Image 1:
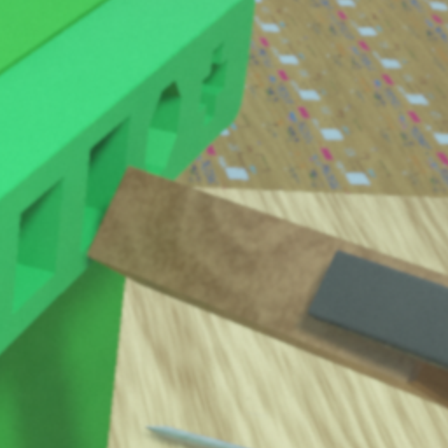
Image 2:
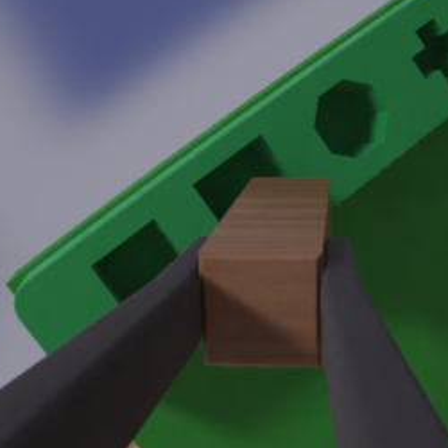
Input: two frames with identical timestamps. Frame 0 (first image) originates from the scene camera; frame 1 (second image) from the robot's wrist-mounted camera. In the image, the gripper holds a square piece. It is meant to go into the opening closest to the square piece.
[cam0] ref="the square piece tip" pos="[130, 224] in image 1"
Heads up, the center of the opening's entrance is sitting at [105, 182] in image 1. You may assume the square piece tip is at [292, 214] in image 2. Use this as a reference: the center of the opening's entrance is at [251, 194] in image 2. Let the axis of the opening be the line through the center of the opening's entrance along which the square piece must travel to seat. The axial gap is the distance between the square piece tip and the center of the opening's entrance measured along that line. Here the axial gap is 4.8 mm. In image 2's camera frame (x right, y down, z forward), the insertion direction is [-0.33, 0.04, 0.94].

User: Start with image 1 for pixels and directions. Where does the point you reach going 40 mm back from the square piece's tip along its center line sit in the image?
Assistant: [284, 282]
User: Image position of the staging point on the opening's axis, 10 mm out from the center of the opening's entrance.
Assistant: [151, 193]
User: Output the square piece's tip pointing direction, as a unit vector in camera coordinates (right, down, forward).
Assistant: [-0.64, -0.28, 0.72]
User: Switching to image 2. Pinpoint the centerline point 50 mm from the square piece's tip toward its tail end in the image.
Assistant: [275, 266]
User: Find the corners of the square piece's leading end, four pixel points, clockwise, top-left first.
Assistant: [256, 180], [326, 180], [326, 248], [258, 248]
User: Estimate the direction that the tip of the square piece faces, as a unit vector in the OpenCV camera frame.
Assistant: [0.00, -0.13, 0.99]
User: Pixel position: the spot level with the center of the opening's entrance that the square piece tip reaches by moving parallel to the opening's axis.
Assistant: [287, 214]
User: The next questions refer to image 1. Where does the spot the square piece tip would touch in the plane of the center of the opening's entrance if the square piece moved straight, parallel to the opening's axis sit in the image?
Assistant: [109, 219]
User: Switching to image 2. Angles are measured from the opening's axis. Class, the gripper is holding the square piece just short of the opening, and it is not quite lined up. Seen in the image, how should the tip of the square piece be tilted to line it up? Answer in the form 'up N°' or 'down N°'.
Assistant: down 10°
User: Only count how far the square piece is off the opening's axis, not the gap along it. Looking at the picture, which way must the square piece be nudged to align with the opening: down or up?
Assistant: Up
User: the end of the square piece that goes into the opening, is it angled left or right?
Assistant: right
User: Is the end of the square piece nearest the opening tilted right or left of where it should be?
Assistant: right
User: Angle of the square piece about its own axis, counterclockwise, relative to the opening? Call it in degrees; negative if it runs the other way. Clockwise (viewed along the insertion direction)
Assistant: -35
